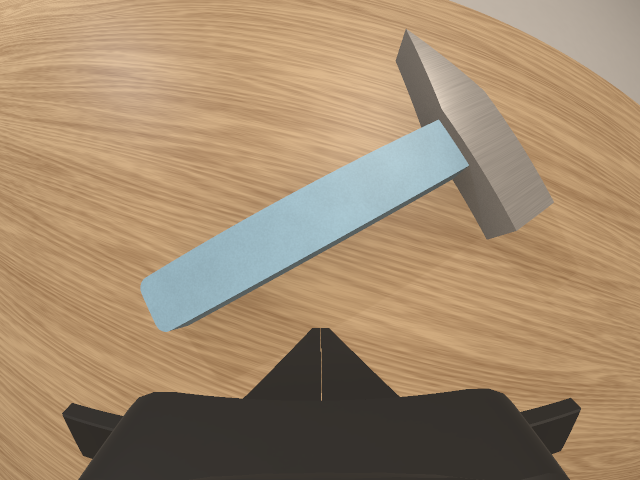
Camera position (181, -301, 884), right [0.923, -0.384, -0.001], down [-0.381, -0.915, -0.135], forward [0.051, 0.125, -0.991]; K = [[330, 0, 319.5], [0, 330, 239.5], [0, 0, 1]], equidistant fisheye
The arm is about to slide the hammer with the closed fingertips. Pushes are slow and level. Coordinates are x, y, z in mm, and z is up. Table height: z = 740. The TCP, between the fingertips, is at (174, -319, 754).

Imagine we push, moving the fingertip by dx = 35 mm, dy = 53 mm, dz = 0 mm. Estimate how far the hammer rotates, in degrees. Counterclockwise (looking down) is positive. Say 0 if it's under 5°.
-18

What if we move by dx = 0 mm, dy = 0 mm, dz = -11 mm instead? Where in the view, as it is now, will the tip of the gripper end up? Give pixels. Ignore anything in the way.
(320, 328)

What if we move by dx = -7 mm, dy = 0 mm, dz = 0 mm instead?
(304, 338)

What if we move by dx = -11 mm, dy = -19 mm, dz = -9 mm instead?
(314, 379)

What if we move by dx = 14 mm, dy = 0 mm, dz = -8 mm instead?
(351, 317)
